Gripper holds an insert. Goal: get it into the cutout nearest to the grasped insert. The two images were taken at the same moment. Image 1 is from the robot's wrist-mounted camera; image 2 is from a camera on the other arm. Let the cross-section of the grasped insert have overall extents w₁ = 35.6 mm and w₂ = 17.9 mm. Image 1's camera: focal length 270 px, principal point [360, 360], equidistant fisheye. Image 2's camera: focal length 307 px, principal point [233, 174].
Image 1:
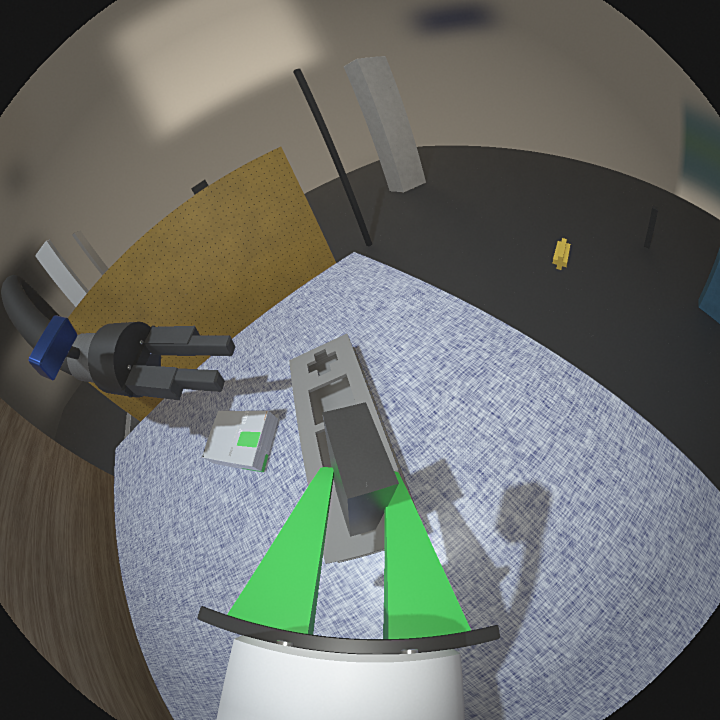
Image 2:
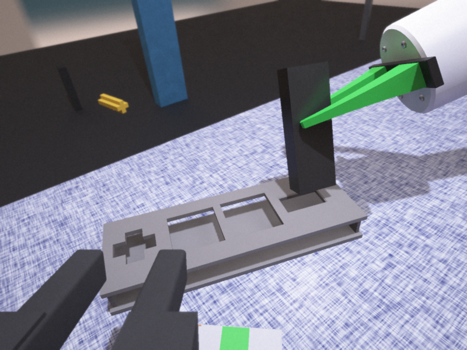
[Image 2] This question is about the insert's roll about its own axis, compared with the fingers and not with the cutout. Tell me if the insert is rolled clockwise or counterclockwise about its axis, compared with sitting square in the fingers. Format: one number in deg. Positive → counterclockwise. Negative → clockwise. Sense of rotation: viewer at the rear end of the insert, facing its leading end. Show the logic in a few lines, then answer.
Across its leading end, its midline runs from [294, 191] to [330, 182]
Square in the fingers, that would run from [292, 189] to [333, 184]
So it's rolled about 21° counterclockwise
Answer: +21
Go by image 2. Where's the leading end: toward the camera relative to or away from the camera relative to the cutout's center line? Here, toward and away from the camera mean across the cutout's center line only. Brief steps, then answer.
Image 2: leading end at [312, 187], cutout at [302, 199]
Image 1: leading end at [355, 509], cutout at [358, 500]
Let g be the gap along the axis, d the offset away from image 2's camera, and s the offset to the right in image 2
s ≈ 8.1 mm
In image 2 it looks 12.0 mm out along the axis: 0.75 g + 0.66 d - 0.01 s = 12.0
In image 1 it looks -0.9 mm out along the axis: 0.36 g - 0.91 d - 0.21 s = -0.9
Solving: g = 12.5 mm, d = 4.1 mm
Answer: Away
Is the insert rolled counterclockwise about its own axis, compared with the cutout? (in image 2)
Yes
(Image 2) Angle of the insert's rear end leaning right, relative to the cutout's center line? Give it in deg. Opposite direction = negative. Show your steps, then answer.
Leading end at [312, 187]
50 mm back along its center line: [307, 131]
If it were straight, that would be at [318, 137]
The difference has a component of 10.7 px left
At about 1.26 px/mm, that's 10.7 / 1.26 = 8.5 mm
Its rear end leans asin(8.5 / 50) = 10° that way, so its leading end points right
Answer: -10
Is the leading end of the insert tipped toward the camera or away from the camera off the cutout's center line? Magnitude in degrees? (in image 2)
18° toward
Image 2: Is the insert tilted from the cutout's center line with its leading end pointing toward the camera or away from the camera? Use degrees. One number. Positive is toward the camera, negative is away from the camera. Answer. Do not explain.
+18
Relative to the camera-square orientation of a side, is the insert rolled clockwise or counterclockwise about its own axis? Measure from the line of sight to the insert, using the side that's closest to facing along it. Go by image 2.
Counterclockwise
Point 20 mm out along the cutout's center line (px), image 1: [349, 495]
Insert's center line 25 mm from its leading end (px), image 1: [355, 501]
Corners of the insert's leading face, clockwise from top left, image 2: [289, 189], [324, 180], [336, 185], [299, 194]
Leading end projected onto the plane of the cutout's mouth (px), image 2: [311, 197]
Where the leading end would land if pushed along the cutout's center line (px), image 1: [360, 512]
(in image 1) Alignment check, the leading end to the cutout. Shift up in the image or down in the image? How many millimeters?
7.2 mm up
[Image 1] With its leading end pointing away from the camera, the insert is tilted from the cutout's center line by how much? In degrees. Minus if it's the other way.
+16
